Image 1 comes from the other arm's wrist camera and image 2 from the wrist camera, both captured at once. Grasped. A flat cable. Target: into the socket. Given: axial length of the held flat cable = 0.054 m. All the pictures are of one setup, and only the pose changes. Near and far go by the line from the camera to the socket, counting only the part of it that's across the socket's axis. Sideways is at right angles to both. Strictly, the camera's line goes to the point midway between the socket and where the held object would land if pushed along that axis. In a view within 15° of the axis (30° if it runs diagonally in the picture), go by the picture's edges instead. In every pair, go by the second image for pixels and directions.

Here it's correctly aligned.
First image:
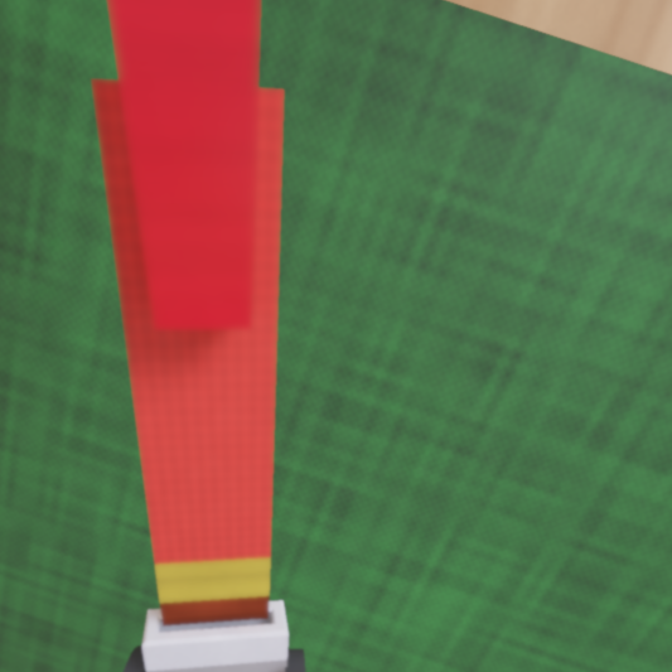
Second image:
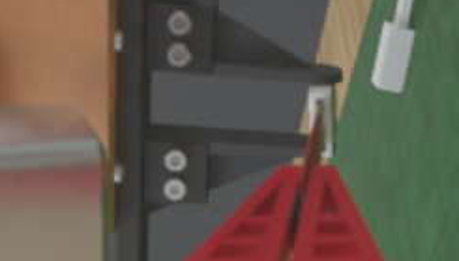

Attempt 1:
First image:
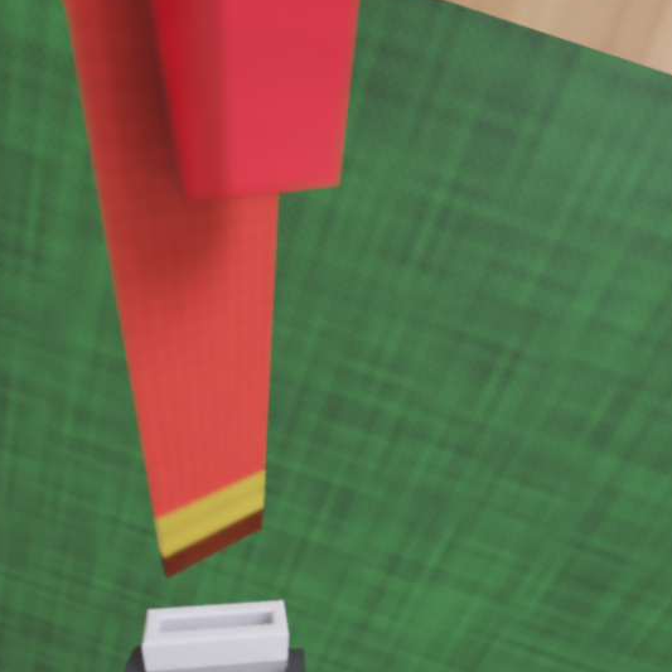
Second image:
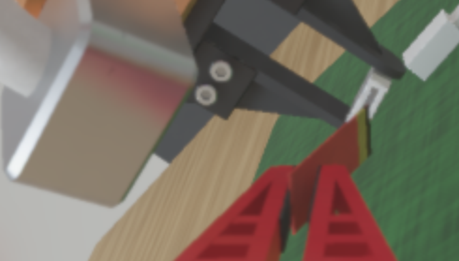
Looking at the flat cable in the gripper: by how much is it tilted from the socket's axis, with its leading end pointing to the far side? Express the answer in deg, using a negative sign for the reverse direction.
2

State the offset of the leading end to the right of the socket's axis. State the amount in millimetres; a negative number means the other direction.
2

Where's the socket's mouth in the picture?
(364, 110)

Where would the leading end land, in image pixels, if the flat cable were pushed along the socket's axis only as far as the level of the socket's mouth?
(372, 115)

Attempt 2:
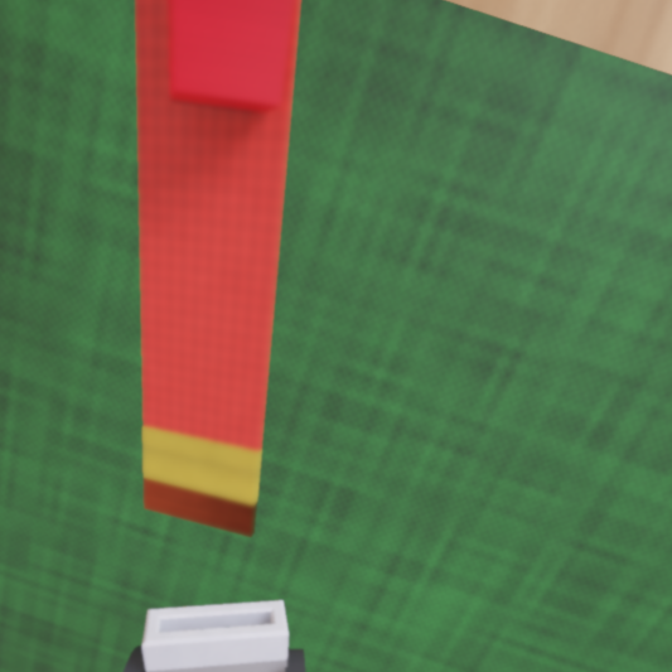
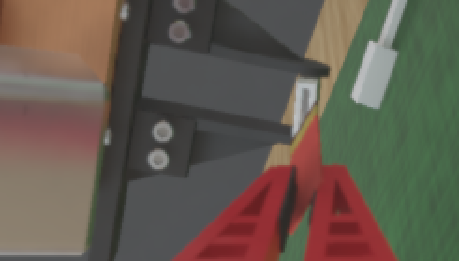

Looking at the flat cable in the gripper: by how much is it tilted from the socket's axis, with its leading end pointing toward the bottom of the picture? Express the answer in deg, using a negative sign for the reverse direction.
-5

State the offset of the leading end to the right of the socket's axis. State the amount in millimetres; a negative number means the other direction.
1

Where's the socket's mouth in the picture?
(304, 113)

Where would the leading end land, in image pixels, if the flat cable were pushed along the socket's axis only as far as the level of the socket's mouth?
(308, 108)

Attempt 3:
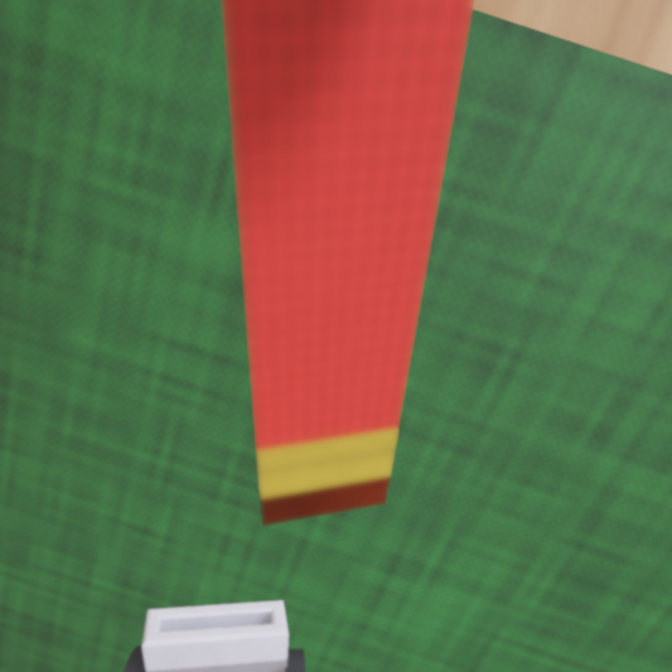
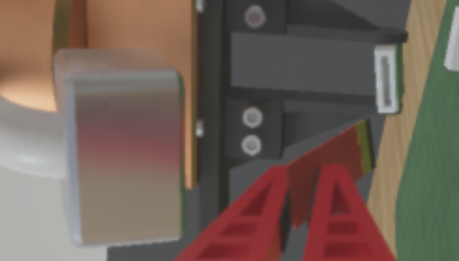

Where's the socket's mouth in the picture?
(386, 81)

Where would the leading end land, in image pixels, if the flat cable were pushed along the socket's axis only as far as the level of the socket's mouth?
(378, 123)
